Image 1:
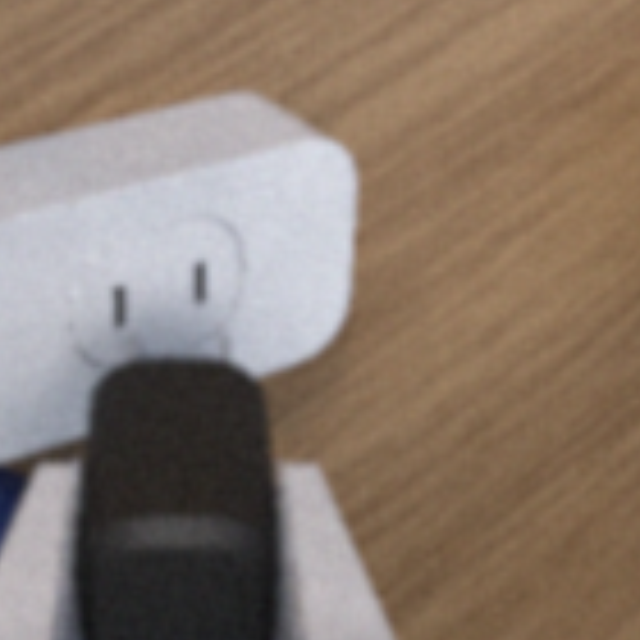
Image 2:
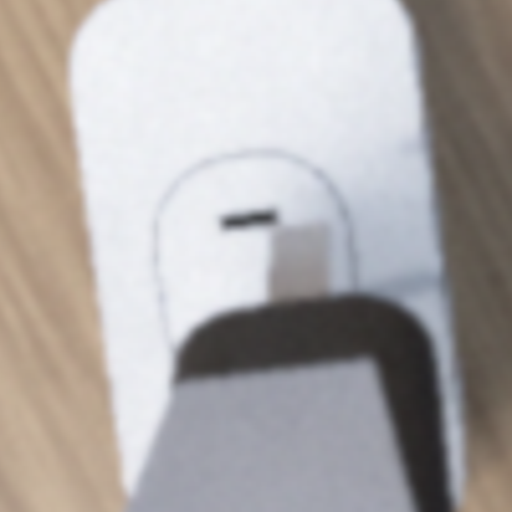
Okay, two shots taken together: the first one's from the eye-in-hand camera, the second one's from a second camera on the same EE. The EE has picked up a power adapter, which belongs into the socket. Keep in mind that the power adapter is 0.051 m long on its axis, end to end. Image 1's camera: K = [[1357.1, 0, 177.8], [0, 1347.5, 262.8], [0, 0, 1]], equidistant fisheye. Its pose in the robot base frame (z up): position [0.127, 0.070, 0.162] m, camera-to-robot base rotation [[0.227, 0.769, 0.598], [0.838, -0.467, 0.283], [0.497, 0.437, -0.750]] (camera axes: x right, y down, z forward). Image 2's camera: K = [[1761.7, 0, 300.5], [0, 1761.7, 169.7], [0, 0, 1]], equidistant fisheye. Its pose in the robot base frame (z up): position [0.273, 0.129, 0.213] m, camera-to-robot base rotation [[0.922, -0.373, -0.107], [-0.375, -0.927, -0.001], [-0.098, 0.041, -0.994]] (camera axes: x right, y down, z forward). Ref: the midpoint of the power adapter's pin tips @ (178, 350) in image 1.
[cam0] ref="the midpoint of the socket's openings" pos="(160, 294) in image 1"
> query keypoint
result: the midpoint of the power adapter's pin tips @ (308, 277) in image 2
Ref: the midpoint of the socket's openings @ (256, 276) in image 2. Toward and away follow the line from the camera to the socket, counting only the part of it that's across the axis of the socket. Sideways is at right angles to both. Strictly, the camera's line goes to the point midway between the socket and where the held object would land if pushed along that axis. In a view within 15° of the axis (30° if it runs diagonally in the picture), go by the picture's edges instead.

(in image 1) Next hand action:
Tilt the power adapter's tail end 24 degrees up in the image and 18 degrees farther from the camera, pivoting on its tip. Shift the power adapter 4.0 mm up in the image and 4.9 mm closer to the camera. Then slide it straight in.
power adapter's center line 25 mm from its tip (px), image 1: (178, 465)
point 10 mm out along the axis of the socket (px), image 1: (196, 327)
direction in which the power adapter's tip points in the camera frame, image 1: [0.00, -0.52, 0.85]
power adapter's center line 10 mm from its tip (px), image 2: (308, 333)
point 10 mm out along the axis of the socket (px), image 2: (244, 286)
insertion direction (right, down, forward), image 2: [0.10, -0.04, 0.99]
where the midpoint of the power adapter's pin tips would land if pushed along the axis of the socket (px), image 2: (313, 272)
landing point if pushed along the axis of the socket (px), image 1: (159, 332)
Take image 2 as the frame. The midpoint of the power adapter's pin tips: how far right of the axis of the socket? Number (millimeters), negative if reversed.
6.3
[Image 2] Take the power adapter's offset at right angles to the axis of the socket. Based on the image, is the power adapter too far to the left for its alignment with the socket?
No
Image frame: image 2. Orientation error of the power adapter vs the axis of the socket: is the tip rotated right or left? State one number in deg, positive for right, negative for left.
-5
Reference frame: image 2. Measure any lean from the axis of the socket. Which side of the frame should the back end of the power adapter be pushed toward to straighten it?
Left
